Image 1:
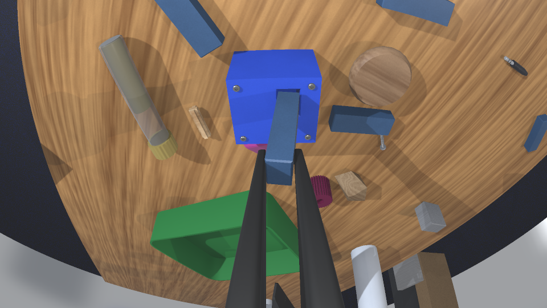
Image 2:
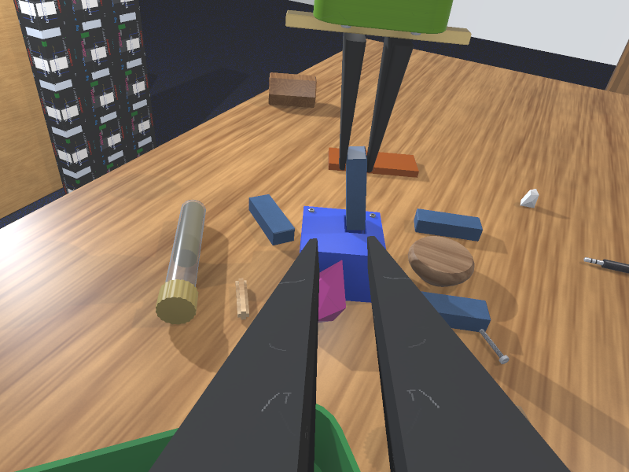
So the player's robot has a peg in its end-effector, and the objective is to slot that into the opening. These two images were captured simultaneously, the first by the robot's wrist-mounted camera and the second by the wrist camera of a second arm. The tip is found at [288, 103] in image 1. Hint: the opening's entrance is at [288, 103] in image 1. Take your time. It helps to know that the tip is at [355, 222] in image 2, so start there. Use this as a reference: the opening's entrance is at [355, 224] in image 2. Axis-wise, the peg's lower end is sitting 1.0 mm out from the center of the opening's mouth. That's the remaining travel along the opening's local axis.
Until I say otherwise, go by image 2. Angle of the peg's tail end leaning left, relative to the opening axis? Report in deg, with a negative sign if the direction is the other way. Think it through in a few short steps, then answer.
Tip at [355, 222]
50 mm back along its center line: [356, 155]
If it were straight, that would be at [367, 154]
The difference has a component of 10.6 px left
At about 1.67 px/mm, that's 10.6 / 1.67 = 6.3 mm
Its tail end leans asin(6.3 / 50) = 7° that way, so its tip points right
Final answer: +7

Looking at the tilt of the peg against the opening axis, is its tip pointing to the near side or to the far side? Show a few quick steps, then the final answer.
Tip at [355, 222]
50 mm back along its center line: [356, 155]
If it were straight, that would be at [367, 154]
The difference has a component of 1.5 px to the near side
At about 0.74 px/mm, that's 1.5 / 0.74 = 2.0 mm
Its tail end leans asin(2.0 / 50) = 2° that way, so its tip points to the far side
Final answer: far side
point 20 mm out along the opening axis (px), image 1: [290, 125]
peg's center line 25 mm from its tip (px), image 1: [284, 132]
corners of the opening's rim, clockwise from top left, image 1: [277, 90], [300, 89], [299, 115], [277, 115]
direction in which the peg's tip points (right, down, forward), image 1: [0.13, -0.73, 0.67]
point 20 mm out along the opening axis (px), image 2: [359, 198]
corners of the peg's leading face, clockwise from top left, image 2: [346, 216], [362, 215], [363, 229], [347, 230]
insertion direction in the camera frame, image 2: [-0.09, 0.80, 0.59]
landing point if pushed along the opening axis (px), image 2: [355, 224]
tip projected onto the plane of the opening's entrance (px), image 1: [288, 102]

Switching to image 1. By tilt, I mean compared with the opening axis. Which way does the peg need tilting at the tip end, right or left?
Left
